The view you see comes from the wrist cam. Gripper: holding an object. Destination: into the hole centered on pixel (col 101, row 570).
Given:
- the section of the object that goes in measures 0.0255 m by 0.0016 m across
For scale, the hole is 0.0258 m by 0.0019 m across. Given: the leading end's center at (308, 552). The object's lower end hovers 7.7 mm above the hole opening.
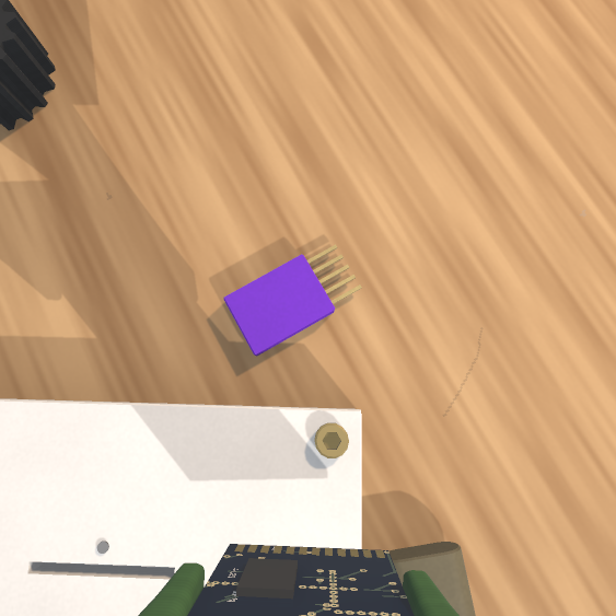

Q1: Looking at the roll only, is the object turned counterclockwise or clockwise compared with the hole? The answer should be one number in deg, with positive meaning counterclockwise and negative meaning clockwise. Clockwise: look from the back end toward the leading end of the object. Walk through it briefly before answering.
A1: Across its leading end, its midline runs from (229, 548) to (388, 555)
Matched to the hole, that would run from (229, 548) to (388, 555)
So it's rolled about 0°
So: 0
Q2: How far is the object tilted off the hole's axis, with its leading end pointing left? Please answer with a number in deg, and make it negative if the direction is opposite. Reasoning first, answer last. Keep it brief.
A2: Leading end at (308, 552)
20 mm back along its center line: (303, 603)
If it were straight, that would be at (309, 599)
The difference has a component of 5.4 px left
At about 8.14 px/mm, that's 5.4 / 8.14 = 0.7 mm
Its back end leans asin(0.7 / 20) = 2° that way, so its leading end points right
So: -2
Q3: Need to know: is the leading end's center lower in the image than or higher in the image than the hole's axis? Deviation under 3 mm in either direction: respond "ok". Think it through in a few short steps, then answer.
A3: Leading end at (308, 552), hole at (101, 570)
Gap along the axis ≈ 7.7 mm
Pushed straight in, it lands at (308, 539)
Its miss has a component of 32.6 px up in the image
Scale that way ≈ 6.26 px/mm
Offset = 32.6 / 6.26 = 5.2 mm
So: Higher
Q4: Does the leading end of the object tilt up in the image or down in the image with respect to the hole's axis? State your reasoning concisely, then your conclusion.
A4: Leading end at (308, 552)
20 mm back along its center line: (303, 603)
If it were straight, that would be at (309, 599)
The difference has a component of 4.9 px down in the image
At about 9.09 px/mm, that's 4.9 / 9.09 = 0.5 mm
Its back end leans asin(0.5 / 20) = 1° that way, so its leading end points up in the image
So: Up
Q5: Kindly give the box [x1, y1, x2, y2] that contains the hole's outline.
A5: [27, 561, 174, 579]
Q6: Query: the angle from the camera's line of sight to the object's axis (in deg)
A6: 16 degrees
